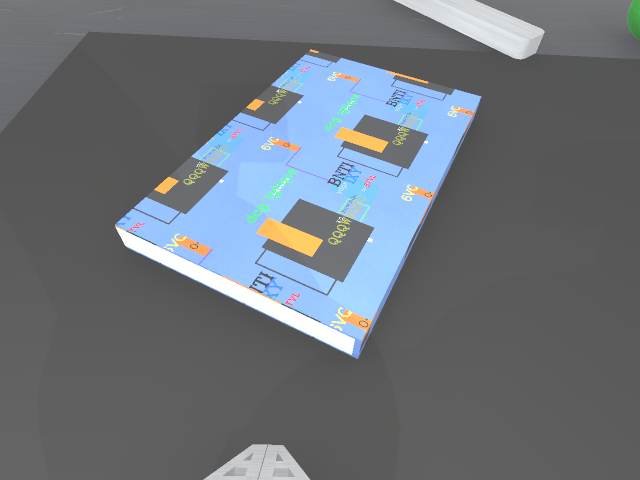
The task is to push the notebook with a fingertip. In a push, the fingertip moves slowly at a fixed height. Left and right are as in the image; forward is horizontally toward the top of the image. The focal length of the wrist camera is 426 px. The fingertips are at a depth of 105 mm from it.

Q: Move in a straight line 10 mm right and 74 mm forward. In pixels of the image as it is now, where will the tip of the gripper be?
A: [310, 243]

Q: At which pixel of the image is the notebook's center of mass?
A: [327, 161]

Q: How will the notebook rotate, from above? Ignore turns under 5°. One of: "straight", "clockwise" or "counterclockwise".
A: straight

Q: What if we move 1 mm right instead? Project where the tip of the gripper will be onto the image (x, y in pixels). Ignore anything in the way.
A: [269, 475]

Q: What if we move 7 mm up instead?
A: [265, 469]

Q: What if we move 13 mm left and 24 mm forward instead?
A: [226, 381]
